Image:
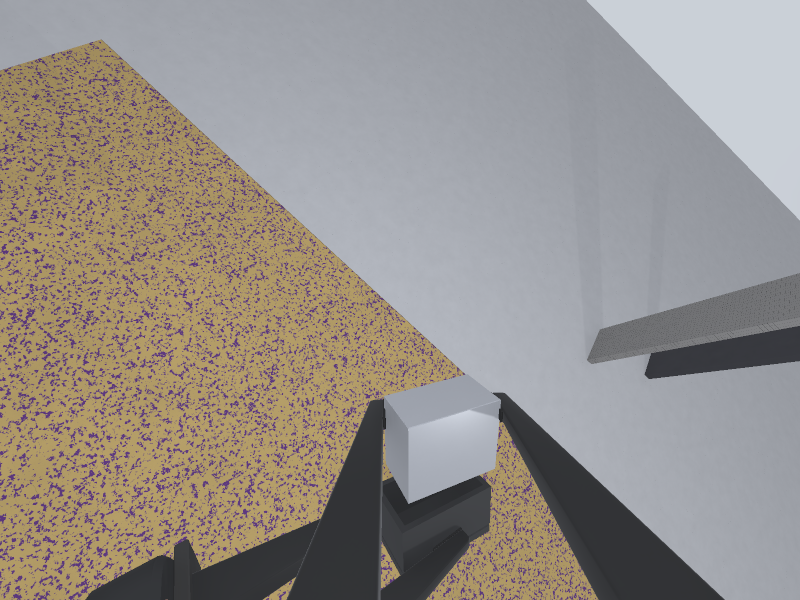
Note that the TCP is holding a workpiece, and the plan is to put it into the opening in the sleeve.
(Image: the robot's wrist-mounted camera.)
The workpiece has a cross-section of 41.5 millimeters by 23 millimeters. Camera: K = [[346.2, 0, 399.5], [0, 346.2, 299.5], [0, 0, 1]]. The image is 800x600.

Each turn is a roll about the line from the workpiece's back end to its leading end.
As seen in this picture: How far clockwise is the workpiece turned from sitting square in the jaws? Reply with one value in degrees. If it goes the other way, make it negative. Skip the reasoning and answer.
-22.4

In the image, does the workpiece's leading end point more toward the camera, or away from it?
away

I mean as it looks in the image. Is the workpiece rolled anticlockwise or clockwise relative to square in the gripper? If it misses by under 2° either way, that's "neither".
anticlockwise

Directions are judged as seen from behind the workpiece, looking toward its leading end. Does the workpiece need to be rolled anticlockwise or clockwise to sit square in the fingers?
clockwise
